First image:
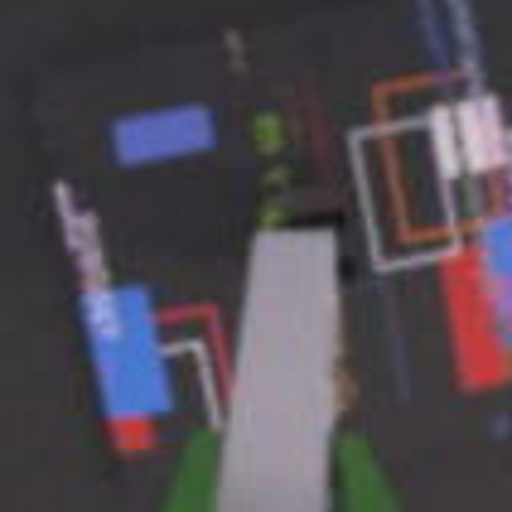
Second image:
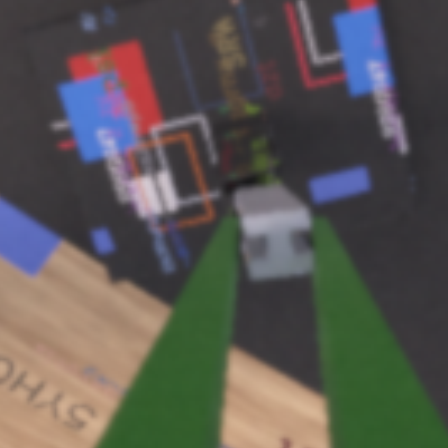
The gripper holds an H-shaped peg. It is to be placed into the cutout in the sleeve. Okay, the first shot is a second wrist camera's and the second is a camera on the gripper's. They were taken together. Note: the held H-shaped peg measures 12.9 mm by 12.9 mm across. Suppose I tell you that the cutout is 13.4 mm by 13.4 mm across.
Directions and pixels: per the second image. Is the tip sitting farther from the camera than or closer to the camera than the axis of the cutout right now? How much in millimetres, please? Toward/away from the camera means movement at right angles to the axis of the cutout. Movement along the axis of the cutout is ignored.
closer, 0.5 mm
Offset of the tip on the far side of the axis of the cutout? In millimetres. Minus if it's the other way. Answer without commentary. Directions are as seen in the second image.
-0.5
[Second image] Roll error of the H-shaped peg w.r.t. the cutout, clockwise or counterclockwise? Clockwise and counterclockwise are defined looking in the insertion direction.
clockwise
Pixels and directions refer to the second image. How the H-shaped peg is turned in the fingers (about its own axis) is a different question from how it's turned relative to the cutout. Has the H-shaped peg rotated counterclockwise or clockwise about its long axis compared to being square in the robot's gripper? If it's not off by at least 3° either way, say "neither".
counterclockwise
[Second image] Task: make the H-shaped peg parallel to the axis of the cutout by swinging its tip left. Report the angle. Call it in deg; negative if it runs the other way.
-2
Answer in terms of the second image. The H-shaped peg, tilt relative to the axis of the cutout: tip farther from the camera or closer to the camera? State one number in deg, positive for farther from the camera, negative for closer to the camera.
21
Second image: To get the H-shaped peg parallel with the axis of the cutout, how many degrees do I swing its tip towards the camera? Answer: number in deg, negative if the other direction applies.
21
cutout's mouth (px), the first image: (314, 251)
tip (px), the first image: (296, 263)
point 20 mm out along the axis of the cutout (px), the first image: (314, 272)
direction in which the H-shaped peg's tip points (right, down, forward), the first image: [0.09, -0.42, 0.90]
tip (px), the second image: (260, 209)
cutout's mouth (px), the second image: (249, 197)
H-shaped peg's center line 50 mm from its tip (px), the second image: (272, 231)
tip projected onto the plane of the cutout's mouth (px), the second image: (259, 195)
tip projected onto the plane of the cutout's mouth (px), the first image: (297, 254)
